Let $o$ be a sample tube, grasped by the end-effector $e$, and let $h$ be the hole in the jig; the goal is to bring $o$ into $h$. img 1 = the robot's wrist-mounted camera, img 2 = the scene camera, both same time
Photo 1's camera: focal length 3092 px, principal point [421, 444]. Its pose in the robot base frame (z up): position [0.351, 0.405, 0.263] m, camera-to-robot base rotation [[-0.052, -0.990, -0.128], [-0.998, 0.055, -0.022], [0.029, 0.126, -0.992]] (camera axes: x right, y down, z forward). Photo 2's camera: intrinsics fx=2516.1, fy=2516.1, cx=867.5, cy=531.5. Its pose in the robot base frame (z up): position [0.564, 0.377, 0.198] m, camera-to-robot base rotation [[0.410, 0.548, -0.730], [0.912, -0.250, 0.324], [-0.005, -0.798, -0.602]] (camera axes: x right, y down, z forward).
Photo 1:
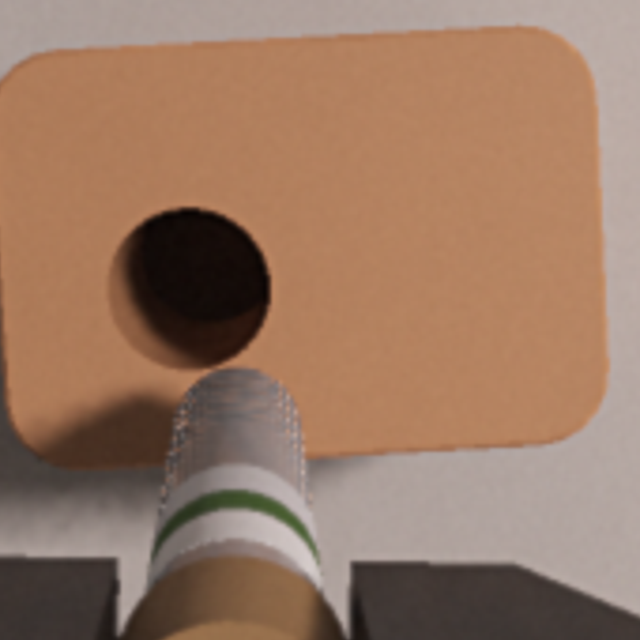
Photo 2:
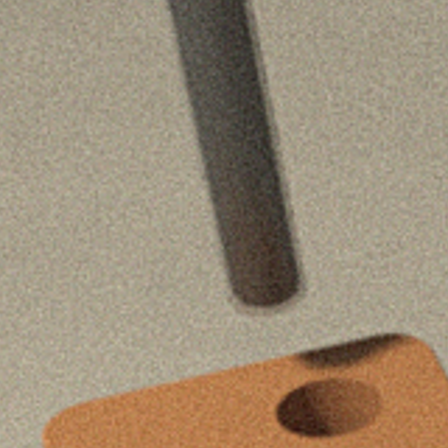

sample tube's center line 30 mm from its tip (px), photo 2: [214, 41]

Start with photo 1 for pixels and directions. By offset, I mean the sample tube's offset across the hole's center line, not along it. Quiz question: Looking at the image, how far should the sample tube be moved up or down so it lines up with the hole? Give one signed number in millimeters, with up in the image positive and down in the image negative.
+8.6 mm

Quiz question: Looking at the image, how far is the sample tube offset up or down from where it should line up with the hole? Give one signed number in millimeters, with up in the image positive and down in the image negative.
-8.6 mm
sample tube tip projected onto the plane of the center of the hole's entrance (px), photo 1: [241, 411]

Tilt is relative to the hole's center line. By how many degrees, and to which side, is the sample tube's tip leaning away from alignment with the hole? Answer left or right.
2 degrees, left
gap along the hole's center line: 9.7 mm

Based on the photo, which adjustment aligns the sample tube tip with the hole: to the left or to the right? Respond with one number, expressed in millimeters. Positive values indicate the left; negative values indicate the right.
+3.6
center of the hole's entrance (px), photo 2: [329, 407]

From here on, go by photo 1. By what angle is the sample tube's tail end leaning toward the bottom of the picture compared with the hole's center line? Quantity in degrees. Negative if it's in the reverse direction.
+1
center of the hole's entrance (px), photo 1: [189, 289]
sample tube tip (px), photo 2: [268, 298]
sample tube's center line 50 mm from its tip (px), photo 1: [234, 565]
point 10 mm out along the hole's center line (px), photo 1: [182, 300]
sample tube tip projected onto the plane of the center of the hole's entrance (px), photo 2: [281, 373]
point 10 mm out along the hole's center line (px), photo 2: [317, 328]
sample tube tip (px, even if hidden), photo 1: [237, 428]

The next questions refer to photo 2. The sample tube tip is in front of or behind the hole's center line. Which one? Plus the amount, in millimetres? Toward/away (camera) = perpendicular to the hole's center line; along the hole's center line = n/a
behind, 8.2 mm

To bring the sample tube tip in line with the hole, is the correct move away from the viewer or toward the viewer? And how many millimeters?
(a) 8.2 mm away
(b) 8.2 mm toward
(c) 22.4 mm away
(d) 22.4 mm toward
b
